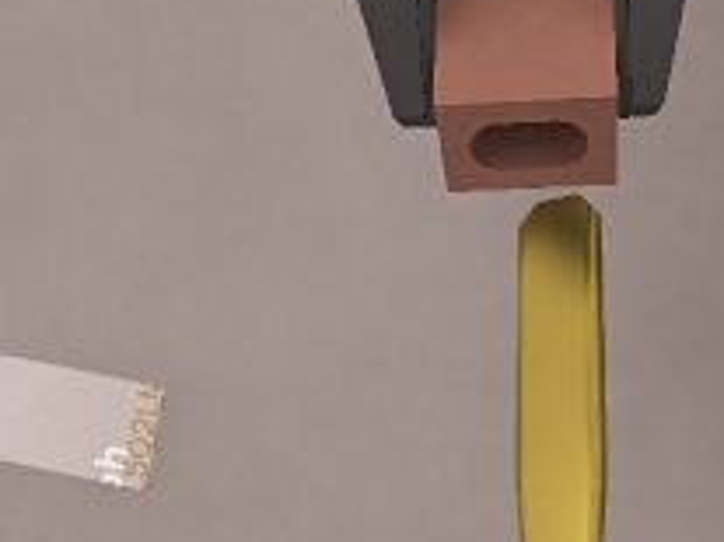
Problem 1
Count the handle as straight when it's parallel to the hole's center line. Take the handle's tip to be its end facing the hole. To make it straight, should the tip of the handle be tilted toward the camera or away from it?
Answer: The tip should be tilted 2° away from the camera.

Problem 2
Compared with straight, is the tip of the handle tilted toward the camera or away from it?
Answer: The tip is tilted 2° toward the camera.

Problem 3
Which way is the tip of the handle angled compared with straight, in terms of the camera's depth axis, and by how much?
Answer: Toward the camera, 2°

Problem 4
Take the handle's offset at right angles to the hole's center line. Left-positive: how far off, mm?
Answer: -4.7 mm

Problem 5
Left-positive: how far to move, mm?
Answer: 4.7 mm

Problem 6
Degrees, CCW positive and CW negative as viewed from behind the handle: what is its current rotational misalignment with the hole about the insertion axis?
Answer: 17°
